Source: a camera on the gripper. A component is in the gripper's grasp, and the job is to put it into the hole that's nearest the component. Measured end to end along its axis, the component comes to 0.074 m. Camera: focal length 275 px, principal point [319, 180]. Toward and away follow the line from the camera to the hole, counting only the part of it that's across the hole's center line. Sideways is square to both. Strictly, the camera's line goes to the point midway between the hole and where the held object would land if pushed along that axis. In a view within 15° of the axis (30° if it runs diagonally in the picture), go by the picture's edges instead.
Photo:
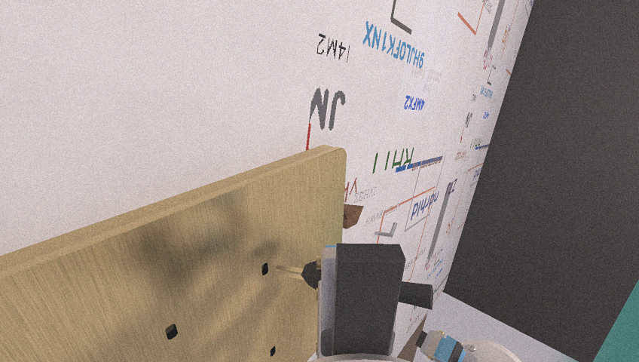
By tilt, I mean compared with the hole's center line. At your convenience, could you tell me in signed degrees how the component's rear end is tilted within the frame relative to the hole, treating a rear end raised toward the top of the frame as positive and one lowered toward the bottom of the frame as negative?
+19°

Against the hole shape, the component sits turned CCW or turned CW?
CCW

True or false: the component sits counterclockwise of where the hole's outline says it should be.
True.

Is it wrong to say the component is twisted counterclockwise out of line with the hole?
No

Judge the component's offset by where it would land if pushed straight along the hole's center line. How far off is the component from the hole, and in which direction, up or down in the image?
3.7 mm up

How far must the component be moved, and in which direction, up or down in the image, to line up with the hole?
3.7 mm down

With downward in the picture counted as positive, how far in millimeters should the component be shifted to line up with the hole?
+3.7 mm
